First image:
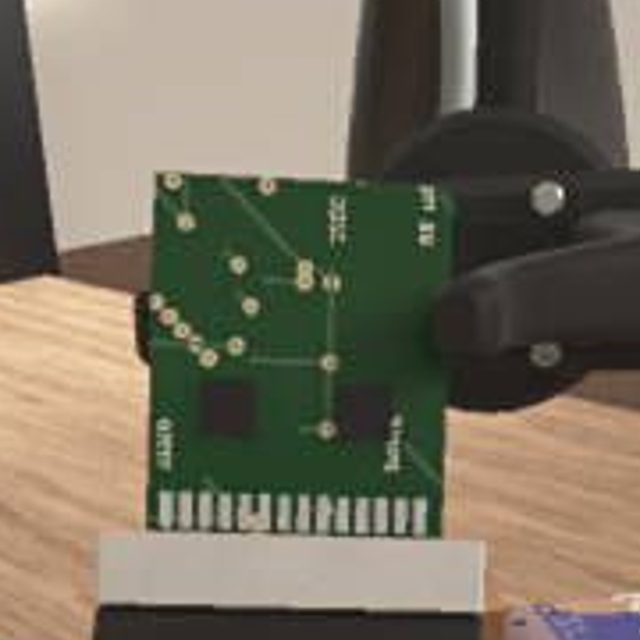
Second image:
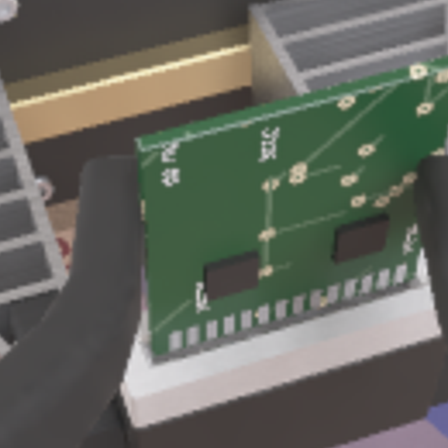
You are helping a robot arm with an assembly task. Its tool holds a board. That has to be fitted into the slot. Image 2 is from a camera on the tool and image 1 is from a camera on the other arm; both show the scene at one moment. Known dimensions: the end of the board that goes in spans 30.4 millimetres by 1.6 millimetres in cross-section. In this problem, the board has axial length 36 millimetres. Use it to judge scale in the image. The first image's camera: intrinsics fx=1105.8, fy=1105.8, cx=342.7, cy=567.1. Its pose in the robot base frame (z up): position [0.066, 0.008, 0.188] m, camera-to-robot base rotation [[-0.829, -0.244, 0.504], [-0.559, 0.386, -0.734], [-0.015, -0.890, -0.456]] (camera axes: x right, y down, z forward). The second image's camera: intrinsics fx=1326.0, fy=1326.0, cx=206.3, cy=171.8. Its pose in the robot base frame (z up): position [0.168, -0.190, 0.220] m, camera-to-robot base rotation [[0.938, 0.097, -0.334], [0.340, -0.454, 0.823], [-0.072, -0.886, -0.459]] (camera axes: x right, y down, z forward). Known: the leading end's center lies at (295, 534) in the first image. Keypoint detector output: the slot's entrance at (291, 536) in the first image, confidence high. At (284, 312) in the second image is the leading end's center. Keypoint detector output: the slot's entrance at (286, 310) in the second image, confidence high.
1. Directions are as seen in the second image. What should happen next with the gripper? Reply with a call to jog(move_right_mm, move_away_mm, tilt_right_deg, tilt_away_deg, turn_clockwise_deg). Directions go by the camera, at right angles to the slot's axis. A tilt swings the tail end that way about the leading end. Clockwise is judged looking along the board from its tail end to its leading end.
jog(0.2, 0.3, 0, 0, 0)
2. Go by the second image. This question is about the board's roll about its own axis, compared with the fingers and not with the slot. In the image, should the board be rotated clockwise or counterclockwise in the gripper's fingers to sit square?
clockwise
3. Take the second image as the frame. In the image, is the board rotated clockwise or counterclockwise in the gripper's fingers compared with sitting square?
counterclockwise
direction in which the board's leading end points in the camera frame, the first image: [-0.03, 1.00, 0.02]
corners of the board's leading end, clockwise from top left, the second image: (149, 345), (408, 268), (414, 279), (154, 357)
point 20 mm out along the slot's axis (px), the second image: (296, 205)
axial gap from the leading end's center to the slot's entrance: 0.2 mm
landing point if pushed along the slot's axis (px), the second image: (284, 312)
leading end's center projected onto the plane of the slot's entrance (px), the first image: (295, 536)
